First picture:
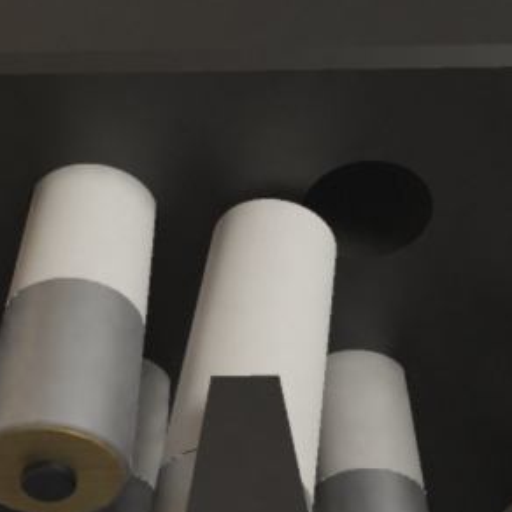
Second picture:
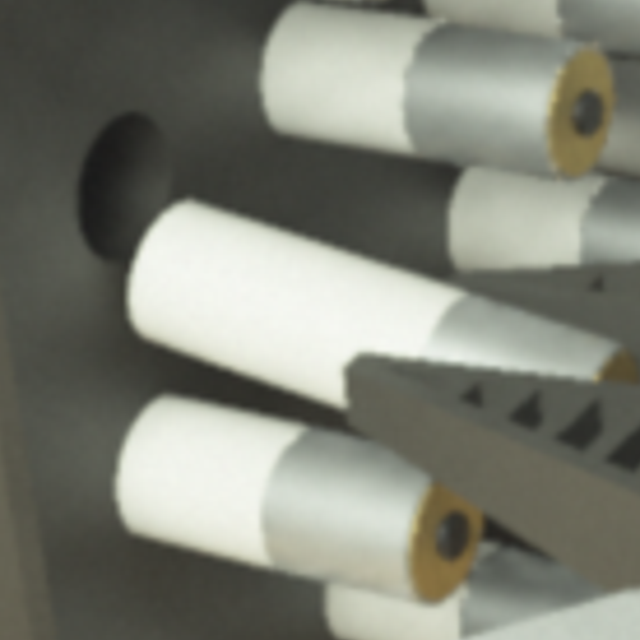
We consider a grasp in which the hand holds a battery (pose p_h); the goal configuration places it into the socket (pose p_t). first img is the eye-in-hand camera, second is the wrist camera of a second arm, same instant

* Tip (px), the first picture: (274,242)
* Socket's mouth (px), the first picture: (366,211)
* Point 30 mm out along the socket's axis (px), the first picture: (402,432)
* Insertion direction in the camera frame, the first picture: [0.01, -0.59, 0.80]
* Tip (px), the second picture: (169,269)
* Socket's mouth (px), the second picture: (124,187)
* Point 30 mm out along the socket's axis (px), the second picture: (378,234)
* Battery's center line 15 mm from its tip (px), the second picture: (294,312)
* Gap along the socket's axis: 0.0011 m
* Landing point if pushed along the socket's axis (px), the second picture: (160,267)
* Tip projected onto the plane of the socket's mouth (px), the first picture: (274,236)
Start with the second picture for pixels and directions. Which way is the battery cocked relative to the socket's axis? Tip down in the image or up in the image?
Up
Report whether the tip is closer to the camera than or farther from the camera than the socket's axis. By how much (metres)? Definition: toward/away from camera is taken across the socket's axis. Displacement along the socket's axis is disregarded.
0.0087 m farther
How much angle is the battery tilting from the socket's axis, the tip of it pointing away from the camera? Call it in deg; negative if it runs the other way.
-5
